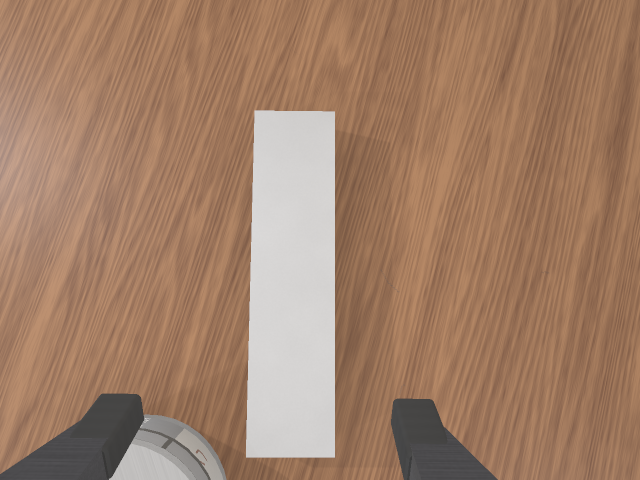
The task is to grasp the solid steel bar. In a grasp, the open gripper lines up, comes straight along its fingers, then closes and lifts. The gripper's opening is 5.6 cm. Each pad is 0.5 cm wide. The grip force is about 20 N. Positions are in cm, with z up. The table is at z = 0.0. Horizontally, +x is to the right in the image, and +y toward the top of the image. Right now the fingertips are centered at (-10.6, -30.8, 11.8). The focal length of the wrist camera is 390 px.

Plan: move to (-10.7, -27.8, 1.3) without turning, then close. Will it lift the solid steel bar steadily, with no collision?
Yes.

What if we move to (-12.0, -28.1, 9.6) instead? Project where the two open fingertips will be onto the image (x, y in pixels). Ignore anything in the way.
(136, 286) and (329, 290)

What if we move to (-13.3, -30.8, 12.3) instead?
(4, 415) and (270, 420)
